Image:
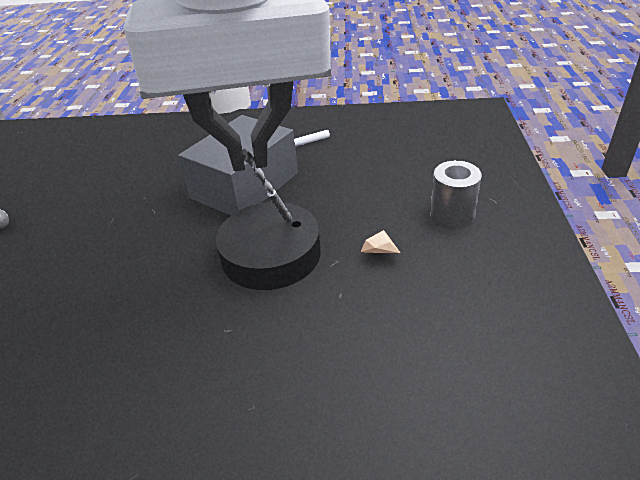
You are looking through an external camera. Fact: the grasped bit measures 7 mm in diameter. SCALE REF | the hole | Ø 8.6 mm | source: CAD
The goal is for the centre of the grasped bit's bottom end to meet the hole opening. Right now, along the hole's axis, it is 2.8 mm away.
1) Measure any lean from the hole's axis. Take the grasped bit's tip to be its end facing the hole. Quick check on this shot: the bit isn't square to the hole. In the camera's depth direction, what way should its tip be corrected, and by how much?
Toward the camera, 14°
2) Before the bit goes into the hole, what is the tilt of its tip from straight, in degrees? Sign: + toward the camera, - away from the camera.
-14°
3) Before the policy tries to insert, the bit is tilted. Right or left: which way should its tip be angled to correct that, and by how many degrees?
Left, 16 degrees
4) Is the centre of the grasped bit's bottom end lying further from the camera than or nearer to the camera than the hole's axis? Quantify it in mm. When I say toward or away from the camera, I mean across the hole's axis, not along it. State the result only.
Further, 3.6 mm
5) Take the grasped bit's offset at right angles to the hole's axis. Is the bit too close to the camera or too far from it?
Too far
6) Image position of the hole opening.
(296, 224)
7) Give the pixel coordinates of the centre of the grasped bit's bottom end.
(289, 220)
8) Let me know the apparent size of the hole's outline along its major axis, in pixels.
10 px
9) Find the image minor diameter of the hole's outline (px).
6 px
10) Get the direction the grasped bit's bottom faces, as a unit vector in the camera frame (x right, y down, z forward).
[0.31, 0.52, 0.80]
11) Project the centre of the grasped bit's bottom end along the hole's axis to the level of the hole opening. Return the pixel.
(289, 222)
